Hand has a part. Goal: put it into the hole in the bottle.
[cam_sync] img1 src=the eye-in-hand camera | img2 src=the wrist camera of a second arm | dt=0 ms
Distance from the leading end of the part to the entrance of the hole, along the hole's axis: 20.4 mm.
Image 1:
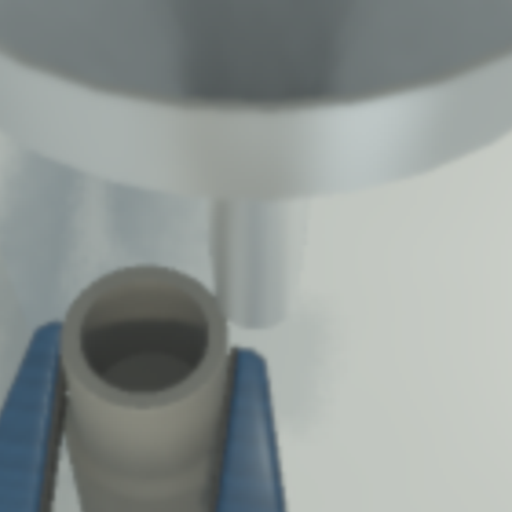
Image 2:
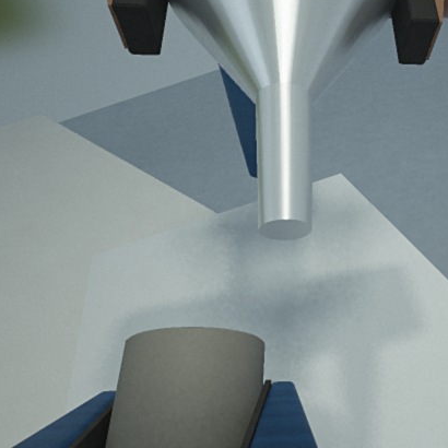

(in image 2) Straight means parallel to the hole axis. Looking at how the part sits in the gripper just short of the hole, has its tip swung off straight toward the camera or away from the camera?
Its tip has swung 1.6° away from the camera.
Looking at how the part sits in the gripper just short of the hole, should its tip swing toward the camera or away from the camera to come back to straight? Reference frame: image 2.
Its tip should swing 1.6° toward the camera.
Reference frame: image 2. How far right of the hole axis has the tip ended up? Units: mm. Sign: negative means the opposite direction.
15
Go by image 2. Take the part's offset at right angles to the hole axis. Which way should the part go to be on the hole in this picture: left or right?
left
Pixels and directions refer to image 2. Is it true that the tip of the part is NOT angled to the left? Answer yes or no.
yes
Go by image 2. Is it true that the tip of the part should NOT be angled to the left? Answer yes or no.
no
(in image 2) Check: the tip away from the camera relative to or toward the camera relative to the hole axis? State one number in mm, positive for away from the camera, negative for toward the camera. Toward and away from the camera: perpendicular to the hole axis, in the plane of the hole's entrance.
-6
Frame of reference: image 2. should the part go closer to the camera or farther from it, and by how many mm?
farther from the camera, 6 mm
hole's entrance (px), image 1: (144, 335)
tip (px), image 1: (256, 293)
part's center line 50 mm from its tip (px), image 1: (256, 36)
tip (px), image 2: (285, 230)
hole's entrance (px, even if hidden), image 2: (197, 343)
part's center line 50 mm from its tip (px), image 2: (284, 44)
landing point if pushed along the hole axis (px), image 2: (282, 335)
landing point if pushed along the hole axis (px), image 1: (251, 367)
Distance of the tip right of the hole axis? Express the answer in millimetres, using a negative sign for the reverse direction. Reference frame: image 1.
15
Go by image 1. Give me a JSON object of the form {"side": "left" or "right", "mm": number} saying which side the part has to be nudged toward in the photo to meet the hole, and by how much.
{"side": "left", "mm": 15}
